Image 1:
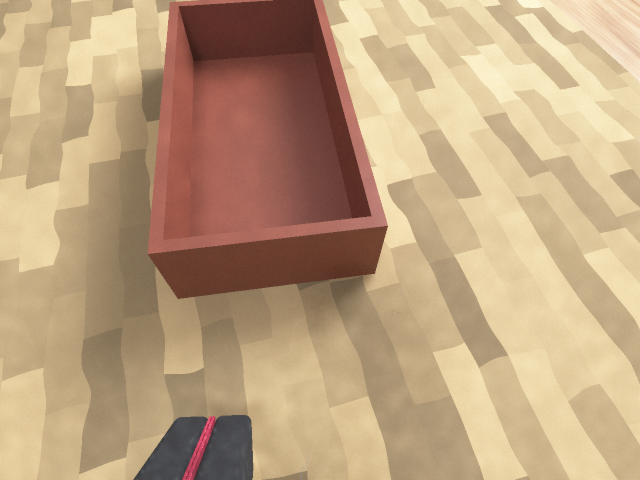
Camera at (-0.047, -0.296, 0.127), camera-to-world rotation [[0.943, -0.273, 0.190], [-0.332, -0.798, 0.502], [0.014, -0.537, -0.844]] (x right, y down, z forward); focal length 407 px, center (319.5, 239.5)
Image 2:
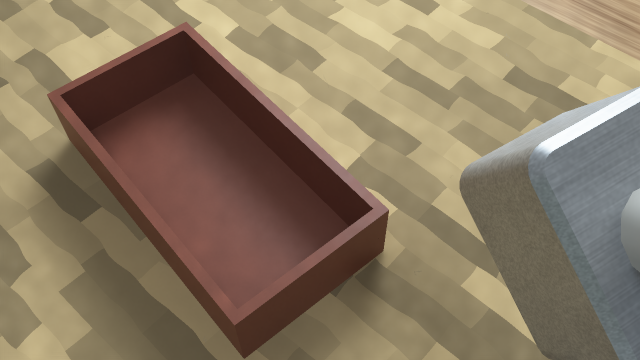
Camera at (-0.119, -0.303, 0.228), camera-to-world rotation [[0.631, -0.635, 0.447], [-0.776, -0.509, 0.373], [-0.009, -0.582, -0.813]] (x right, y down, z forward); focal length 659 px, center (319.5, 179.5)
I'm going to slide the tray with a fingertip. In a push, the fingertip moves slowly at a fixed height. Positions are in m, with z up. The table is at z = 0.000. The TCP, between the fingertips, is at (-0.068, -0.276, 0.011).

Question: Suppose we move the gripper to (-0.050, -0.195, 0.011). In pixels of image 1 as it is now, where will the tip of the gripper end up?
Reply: (216, 193)

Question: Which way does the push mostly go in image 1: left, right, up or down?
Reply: up

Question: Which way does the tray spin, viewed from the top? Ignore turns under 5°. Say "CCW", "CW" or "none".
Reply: CW
